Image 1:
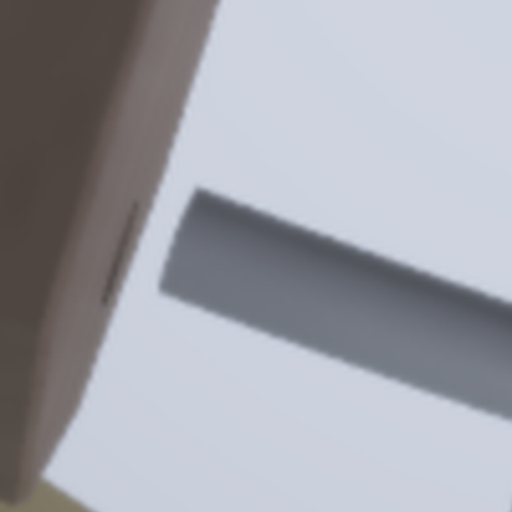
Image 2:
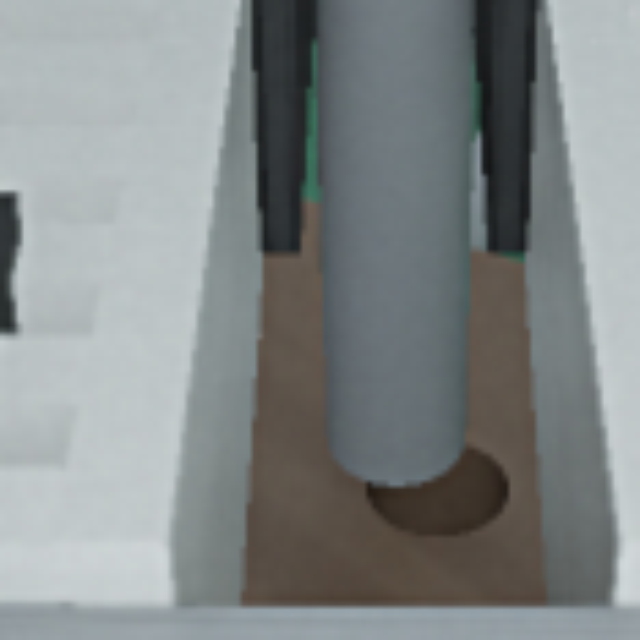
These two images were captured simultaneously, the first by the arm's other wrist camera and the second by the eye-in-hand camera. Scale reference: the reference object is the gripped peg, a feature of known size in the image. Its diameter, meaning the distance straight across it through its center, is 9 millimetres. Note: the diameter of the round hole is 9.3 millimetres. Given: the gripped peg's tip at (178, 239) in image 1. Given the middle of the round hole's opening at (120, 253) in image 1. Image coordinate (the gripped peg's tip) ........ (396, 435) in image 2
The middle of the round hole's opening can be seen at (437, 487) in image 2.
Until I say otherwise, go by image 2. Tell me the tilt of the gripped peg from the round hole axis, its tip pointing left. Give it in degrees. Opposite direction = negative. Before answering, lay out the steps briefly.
Tip at (396, 435)
30 mm back along its center line: (394, 61)
If it were straight, that would be at (396, 39)
The difference has a component of 1.6 px left
At about 17.67 px/mm, that's 1.6 / 17.67 = 0.1 mm
Its back end leans asin(0.1 / 30) = 0° that way
=> 0
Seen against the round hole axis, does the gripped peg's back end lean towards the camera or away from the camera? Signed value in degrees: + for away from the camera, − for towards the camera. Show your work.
If it were straight, the gripped peg would be seen about 48° from end-on
It's seen about 44° from end-on
Its back end leans 48 - 44 = 4° towards the camera, so its tip points away from the camera
=> -4
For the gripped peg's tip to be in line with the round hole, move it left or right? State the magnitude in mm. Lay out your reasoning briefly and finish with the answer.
Tip at (396, 435), round hole at (437, 487)
Gap along the axis ≈ 4.1 mm
Pushed straight in, it lands at (396, 481)
Its miss has a component of 41.5 px left
Scale that way ≈ 15.3 px/mm
Offset = 41.5 / 15.3 = 2.7 mm
=> 2.7 mm right
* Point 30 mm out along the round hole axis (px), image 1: (484, 371)
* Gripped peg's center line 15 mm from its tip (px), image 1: (359, 308)
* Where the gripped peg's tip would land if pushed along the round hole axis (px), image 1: (129, 222)
